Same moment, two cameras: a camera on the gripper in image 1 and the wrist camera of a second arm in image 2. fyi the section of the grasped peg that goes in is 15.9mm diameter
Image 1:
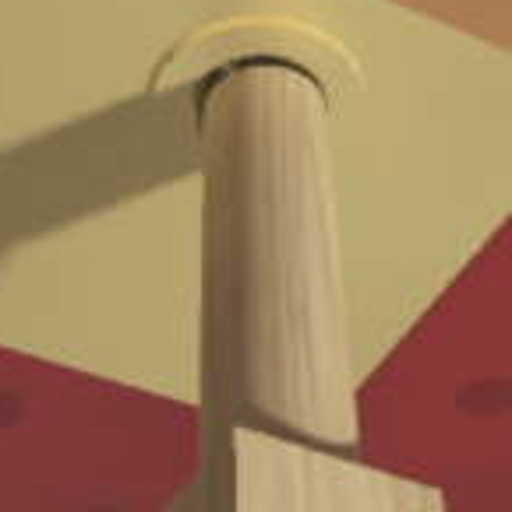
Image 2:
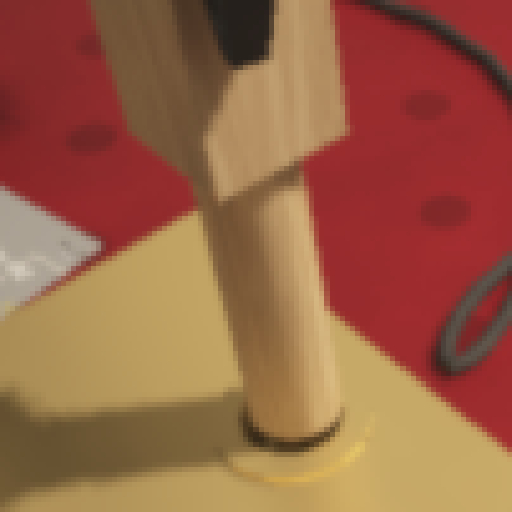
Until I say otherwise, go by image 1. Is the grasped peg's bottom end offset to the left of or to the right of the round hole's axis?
Right
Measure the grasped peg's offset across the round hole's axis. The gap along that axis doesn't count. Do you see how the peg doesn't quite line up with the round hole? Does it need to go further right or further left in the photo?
It needs to go further left.
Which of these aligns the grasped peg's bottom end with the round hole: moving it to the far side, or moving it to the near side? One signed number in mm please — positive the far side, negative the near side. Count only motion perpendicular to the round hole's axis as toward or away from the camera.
+0.9
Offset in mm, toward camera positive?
0.9 mm
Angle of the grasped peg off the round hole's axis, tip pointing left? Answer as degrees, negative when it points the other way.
0.0
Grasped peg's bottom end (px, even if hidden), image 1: (264, 102)
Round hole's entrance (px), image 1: (258, 107)
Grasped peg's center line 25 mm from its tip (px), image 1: (270, 247)
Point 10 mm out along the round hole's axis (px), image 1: (260, 161)
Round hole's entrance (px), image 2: (291, 415)
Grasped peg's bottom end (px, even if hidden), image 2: (297, 412)
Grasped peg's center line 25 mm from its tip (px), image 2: (275, 308)
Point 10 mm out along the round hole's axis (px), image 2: (282, 376)
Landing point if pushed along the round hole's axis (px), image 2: (297, 412)
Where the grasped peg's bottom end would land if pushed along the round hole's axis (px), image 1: (264, 102)
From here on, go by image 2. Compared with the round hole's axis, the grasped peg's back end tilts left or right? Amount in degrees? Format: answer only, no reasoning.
0.0°
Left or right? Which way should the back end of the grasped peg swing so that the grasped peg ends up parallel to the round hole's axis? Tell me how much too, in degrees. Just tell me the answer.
0.0°
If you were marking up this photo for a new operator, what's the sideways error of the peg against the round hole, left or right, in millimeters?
Right, 1.1 mm
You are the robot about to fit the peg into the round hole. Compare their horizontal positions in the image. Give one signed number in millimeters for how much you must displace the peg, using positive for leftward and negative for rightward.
+1.1 mm
